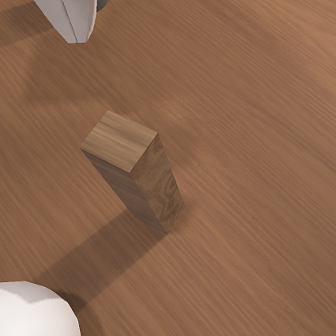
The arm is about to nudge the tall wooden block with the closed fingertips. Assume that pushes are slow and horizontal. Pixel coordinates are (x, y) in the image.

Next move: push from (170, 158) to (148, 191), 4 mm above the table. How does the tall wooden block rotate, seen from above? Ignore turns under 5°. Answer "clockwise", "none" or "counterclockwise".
counterclockwise
